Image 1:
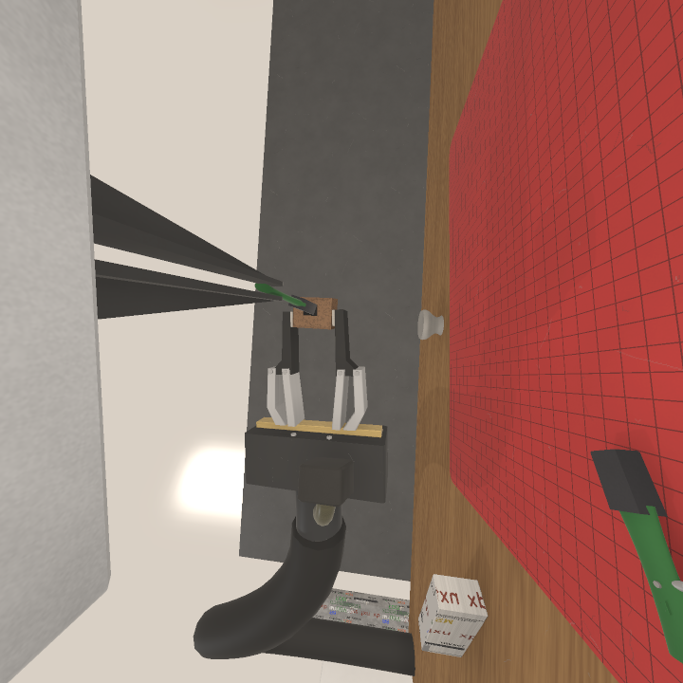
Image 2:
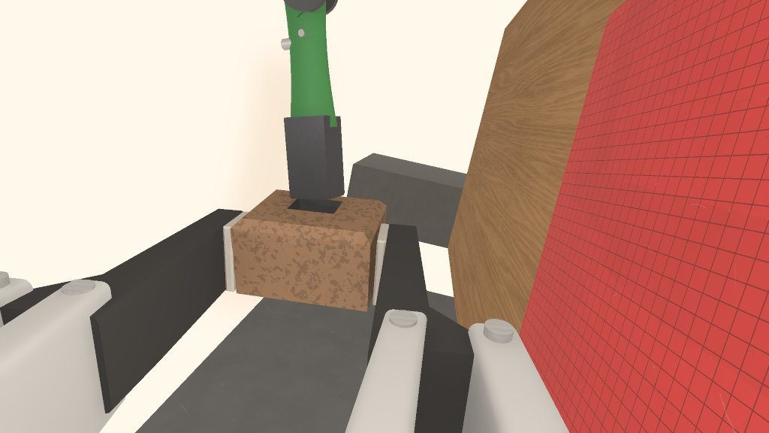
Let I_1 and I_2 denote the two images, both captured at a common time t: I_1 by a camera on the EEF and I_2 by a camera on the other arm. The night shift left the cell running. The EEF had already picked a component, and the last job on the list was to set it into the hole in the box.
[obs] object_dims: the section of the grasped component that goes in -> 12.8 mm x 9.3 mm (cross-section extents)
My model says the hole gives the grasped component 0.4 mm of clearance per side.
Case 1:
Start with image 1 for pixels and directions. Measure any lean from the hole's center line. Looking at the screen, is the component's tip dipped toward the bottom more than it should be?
Yes
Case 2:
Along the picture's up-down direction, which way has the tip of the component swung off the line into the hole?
Downward
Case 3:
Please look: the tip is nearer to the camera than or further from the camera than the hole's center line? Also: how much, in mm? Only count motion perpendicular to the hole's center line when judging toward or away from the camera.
nearer, 0.1 mm
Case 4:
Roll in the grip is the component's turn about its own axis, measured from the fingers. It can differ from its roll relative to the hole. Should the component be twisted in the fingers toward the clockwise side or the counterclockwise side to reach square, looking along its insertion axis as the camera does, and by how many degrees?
the counterclockwise side, 14 degrees
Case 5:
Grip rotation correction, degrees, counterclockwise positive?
+14°
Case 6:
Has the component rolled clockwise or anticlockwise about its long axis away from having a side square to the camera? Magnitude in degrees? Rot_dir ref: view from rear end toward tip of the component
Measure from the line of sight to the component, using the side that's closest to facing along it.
anticlockwise, 5 deg
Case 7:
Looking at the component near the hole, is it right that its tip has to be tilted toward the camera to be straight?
No
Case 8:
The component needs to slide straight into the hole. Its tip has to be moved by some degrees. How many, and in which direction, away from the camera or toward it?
7 degrees, away from the camera.
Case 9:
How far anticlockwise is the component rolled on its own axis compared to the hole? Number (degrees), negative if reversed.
-15
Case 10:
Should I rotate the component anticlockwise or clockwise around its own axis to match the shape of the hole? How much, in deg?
anticlockwise, 15 deg
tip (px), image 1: (309,307)
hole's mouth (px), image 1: (310,309)
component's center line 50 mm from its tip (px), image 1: (276,293)
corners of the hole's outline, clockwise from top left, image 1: (303,304), (317,304), (317,315), (303,315)
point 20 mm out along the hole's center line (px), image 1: (301,310)
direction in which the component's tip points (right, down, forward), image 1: [0.34, 0.07, 0.94]
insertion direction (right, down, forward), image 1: [0.24, -0.13, 0.96]
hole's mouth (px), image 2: (315,204)
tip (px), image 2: (317,196)
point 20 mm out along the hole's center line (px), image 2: (315,136)
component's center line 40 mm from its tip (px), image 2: (308,52)
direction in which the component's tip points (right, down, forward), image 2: [0.03, 0.98, 0.19]
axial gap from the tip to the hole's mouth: 1.8 mm
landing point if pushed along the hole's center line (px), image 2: (317,202)
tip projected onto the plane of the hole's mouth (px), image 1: (310,307)
